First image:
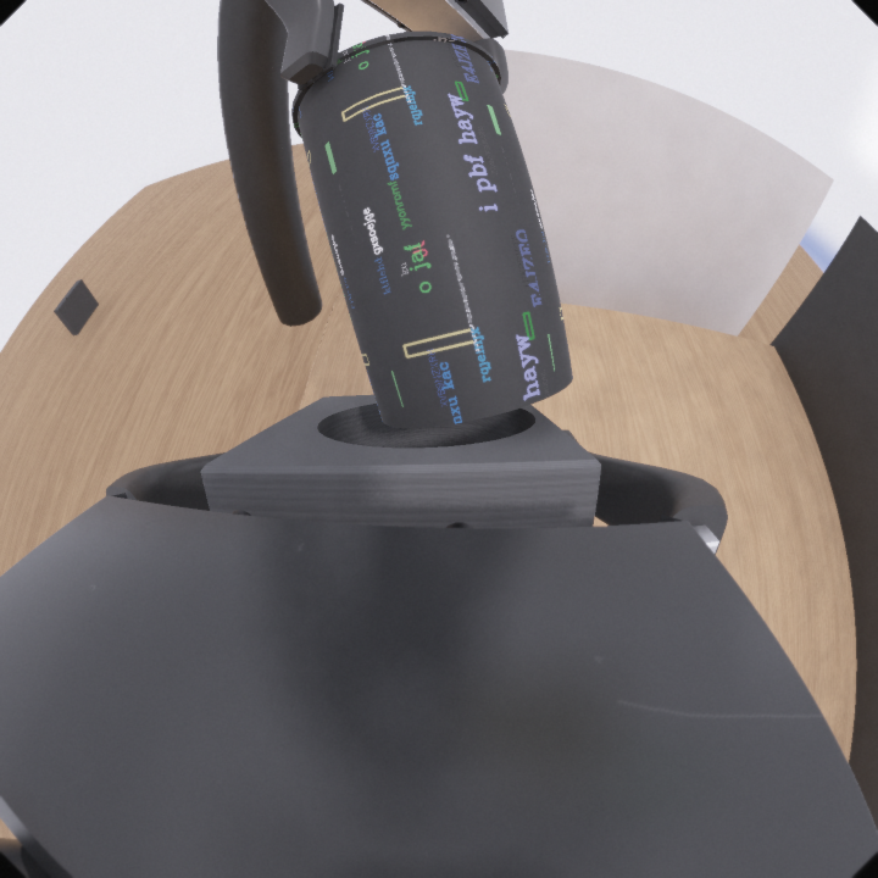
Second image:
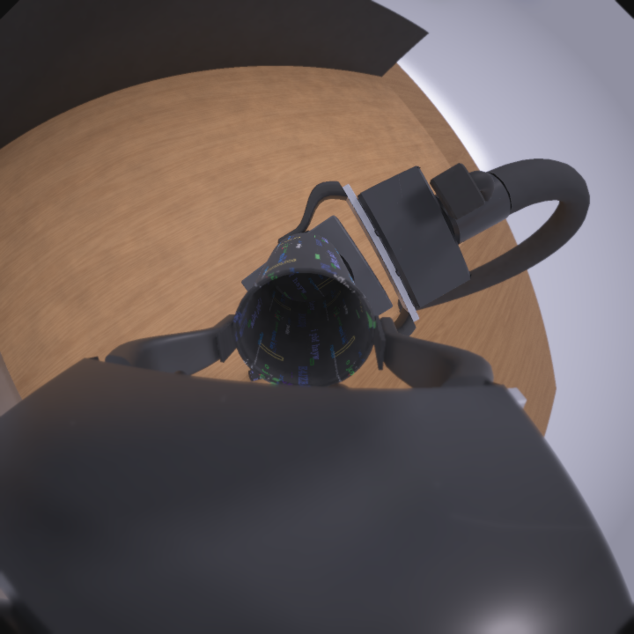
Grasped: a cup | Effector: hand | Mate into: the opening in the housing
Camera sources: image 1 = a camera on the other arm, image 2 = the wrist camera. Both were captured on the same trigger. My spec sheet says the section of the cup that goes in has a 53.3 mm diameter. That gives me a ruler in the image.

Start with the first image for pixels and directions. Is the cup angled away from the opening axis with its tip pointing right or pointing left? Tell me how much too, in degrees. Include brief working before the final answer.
Tip at [476, 393]
50 mm back along its center line: [431, 216]
If it were straight, that would be at [471, 214]
The difference has a component of 40.5 px left
At about 3.74 px/mm, that's 40.5 / 3.74 = 10.8 mm
Its back end leans asin(10.8 / 50) = 12° that way, so its tip points right
Final answer: right, 12 deg
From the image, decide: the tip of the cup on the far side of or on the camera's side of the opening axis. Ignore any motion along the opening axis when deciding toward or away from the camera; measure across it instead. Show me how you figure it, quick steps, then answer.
The first image: tip at [476, 393], opening at [426, 416]
The second image: tip at [305, 269], opening at [313, 285]
Let g be the gap along the axis, d the offset away from the first image's camera, and s the offset to the right in the first image
s ≈ 14.2 mm
In the first image it looks 6.0 mm out along the axis: 0.98 g + 0.21 d - 0.01 s = 6.0
In the second image it looks -7.0 mm out along the axis: 0.25 g + 0.87 d - 0.41 s = -7.0
Solving: g = 7.0 mm, d = -3.4 mm
Final answer: camera's side
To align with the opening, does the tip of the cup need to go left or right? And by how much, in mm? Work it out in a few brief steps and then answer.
Tip at [476, 393], opening at [426, 416]
Gap along the axis ≈ 7.0 mm
Pushed straight in, it lands at [476, 418]
Its miss has a component of 50.1 px right
Scale that way ≈ 3.54 px/mm
Offset = 50.1 / 3.54 = 14.2 mm
Final answer: left, 14.2 mm
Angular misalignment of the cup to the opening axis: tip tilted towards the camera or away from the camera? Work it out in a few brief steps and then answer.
If it were straight, the cup would be seen about 81° from end-on
It's seen about 78° from end-on
Its back end leans 81 - 78 = 3° towards the camera, so its tip points away from the camera
Final answer: away
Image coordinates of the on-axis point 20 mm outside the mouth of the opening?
[423, 346]
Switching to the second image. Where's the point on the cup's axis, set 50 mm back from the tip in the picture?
[304, 297]
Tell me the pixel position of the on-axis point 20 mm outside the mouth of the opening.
[309, 291]
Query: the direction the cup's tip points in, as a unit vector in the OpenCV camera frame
[-0.04, -0.47, 0.88]
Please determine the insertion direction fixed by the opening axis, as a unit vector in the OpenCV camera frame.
[0.12, -0.32, 0.94]
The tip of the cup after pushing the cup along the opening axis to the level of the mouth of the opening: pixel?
[306, 267]
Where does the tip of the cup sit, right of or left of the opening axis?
left
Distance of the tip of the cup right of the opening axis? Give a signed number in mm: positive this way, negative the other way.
-5.1
